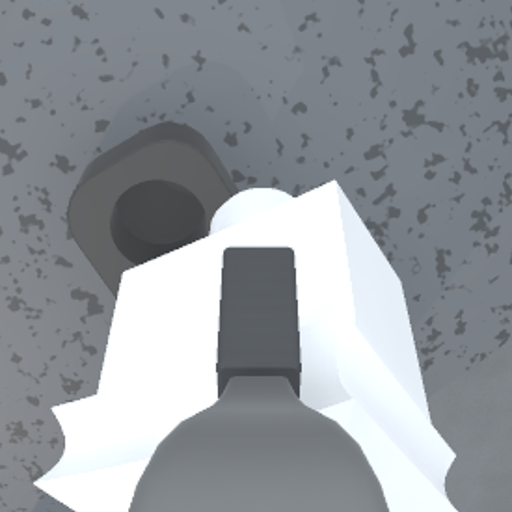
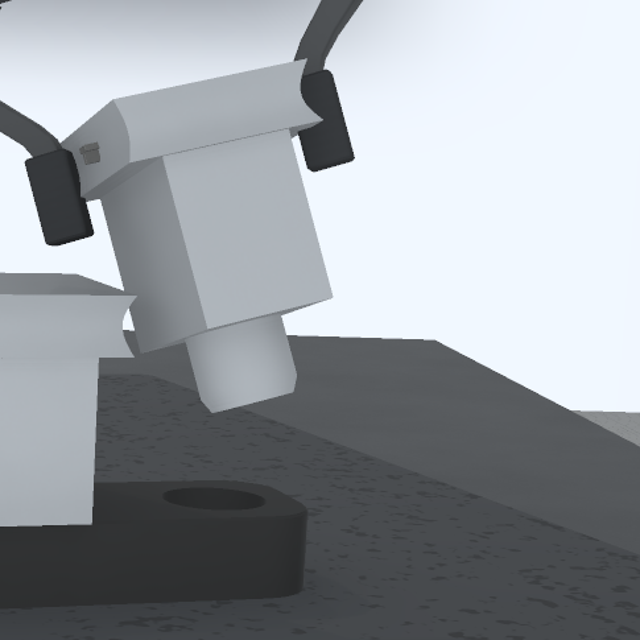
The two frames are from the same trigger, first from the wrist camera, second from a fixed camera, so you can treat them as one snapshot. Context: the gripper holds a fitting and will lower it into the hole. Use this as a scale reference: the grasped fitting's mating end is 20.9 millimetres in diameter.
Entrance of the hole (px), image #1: (158, 226)
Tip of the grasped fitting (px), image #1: (262, 222)
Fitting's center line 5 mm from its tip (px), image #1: (262, 238)
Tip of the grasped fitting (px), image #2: (252, 402)
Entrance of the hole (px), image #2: (214, 498)
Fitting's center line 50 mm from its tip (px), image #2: (192, 174)
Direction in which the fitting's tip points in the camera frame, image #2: [0.25, 0.97, -0.02]
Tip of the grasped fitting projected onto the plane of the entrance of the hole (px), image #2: (246, 523)
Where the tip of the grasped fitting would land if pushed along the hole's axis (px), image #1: (250, 182)

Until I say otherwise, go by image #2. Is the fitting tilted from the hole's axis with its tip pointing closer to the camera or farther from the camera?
Closer

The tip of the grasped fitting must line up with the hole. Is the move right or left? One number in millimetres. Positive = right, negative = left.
-7.3

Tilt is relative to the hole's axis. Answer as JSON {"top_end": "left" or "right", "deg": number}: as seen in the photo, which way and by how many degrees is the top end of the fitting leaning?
{"top_end": "left", "deg": 18}

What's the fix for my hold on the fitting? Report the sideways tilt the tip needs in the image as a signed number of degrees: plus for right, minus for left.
-18°

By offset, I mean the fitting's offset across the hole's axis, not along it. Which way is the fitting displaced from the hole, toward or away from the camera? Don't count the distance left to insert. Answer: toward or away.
toward
